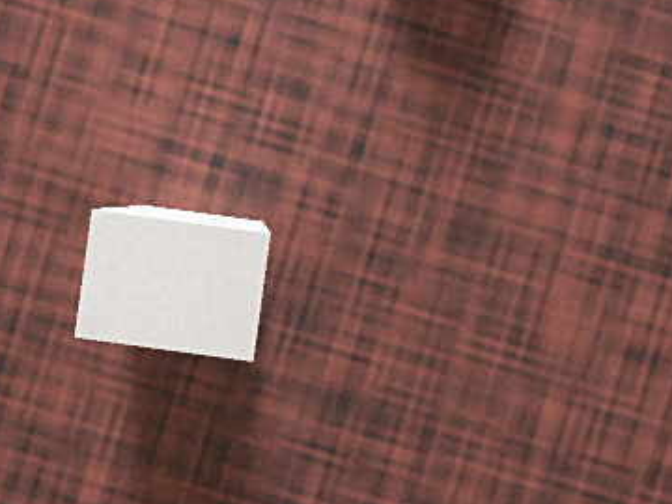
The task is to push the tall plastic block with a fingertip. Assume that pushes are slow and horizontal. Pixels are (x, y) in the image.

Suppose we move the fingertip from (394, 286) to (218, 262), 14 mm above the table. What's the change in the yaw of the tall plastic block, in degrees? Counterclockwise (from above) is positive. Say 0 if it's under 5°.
0
